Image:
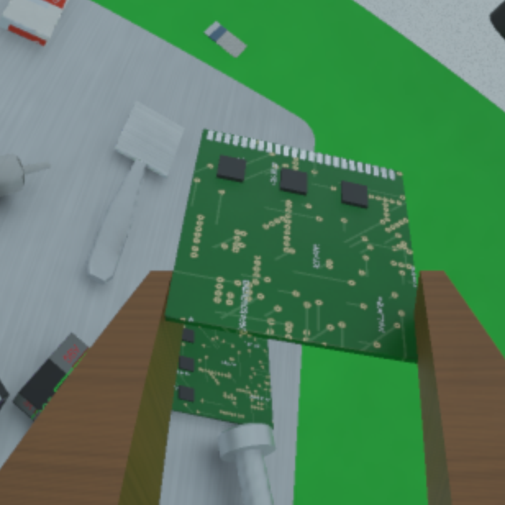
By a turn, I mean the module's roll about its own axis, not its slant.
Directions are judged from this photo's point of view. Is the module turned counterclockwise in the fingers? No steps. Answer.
no

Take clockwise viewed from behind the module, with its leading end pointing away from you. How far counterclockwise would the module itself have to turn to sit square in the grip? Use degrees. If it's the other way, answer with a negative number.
+16.2

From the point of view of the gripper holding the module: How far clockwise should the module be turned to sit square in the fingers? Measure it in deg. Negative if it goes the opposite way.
-16.2
